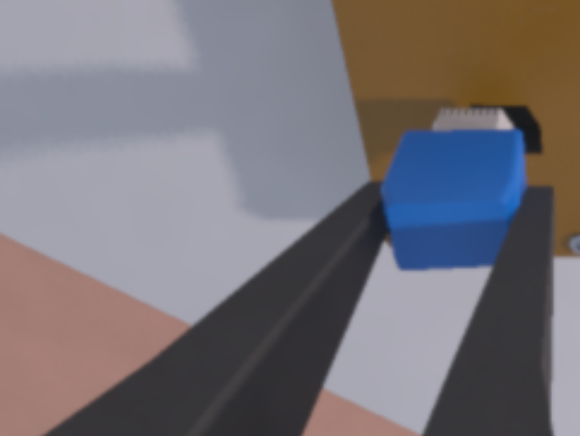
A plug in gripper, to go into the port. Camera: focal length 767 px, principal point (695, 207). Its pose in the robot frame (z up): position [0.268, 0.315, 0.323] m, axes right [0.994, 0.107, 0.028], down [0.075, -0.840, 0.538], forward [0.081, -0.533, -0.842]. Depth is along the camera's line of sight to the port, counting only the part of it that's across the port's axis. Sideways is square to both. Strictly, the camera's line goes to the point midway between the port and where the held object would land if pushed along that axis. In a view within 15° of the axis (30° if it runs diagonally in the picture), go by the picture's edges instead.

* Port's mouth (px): (501, 129)
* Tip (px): (473, 133)
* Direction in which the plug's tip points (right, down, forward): [-0.16, -0.50, 0.85]
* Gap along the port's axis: 8.8 mm
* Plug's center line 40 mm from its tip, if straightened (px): (426, 233)
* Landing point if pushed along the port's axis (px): (481, 116)
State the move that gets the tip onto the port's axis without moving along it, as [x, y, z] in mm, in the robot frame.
[4.6, -3.1, 0.0]
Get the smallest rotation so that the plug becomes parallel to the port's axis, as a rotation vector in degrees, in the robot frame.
[3, -7, 0]
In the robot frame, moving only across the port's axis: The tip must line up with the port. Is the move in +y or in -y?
-y
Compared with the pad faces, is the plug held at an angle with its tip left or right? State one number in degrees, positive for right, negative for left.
-7
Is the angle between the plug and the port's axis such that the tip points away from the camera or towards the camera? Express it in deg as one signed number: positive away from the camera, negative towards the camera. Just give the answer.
6
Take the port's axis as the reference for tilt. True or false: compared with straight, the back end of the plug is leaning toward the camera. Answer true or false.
true
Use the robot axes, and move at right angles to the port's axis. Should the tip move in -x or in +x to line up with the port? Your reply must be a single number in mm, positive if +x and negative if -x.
4.6
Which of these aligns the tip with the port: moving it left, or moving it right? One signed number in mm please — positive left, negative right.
-5.4
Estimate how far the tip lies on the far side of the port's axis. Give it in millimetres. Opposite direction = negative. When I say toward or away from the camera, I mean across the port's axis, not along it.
-1.1
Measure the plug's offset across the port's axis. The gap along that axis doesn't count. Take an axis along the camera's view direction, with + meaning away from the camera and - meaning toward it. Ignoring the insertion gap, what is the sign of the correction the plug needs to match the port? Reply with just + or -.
+
